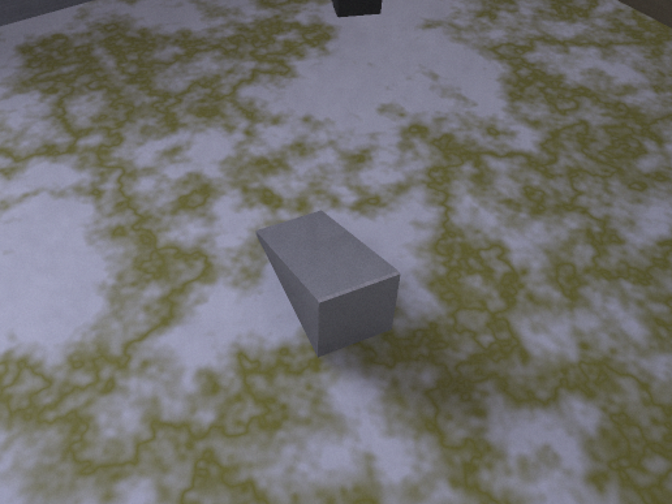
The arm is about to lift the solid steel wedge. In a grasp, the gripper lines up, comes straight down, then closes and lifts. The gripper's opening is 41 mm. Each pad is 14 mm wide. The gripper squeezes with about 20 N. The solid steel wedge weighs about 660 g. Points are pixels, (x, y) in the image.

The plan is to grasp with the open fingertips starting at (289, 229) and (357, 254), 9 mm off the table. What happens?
A finger hits the solid steel wedge on the way in.
